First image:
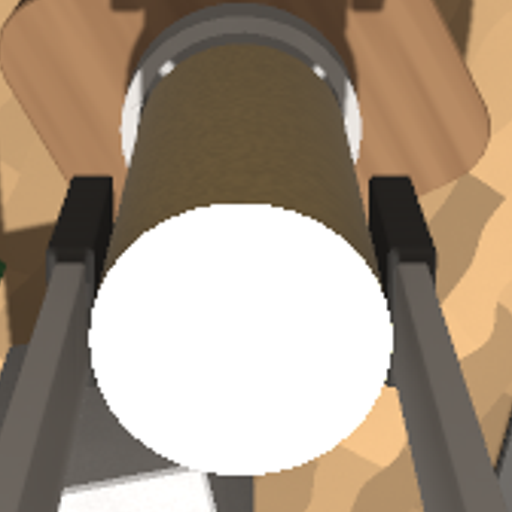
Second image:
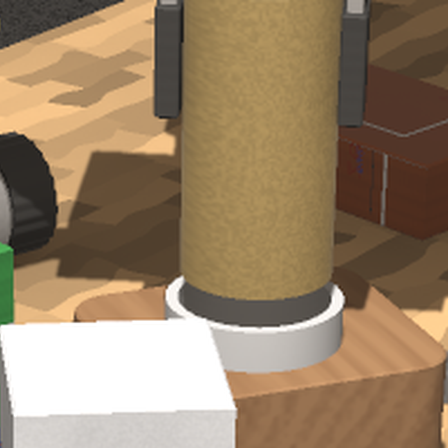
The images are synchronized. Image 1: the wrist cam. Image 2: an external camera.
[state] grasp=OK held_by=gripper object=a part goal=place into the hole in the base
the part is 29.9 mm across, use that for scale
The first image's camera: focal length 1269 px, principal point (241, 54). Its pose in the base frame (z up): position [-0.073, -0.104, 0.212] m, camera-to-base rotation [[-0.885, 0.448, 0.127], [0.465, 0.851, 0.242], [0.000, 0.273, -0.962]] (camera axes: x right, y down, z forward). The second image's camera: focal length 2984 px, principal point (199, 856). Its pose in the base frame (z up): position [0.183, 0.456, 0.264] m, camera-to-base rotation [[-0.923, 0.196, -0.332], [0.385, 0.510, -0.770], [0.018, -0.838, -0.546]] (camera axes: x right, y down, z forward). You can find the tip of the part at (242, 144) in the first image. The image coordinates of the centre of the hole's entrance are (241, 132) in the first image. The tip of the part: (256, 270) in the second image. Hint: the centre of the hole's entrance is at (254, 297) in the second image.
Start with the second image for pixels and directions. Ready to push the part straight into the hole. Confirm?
Yes. It's lined up and straight, so push it straight in.

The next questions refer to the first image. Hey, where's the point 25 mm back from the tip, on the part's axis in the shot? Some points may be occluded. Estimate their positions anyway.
(241, 213)

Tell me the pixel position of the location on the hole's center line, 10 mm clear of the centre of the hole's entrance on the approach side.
(241, 156)

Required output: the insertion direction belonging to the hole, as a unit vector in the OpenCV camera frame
[0.00, -0.27, 0.96]

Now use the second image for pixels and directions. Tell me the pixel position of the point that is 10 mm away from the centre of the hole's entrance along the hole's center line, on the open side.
(256, 248)

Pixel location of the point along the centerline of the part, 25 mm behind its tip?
(259, 147)

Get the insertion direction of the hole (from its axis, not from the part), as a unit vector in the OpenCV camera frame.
[-0.02, 0.84, 0.55]

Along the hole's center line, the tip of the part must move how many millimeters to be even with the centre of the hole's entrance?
5.5 mm

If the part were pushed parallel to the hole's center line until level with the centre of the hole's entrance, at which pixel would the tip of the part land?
(255, 296)

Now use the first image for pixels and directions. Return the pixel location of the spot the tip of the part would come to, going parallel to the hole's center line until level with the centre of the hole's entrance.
(242, 131)

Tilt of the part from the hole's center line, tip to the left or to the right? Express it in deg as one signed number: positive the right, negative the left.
0
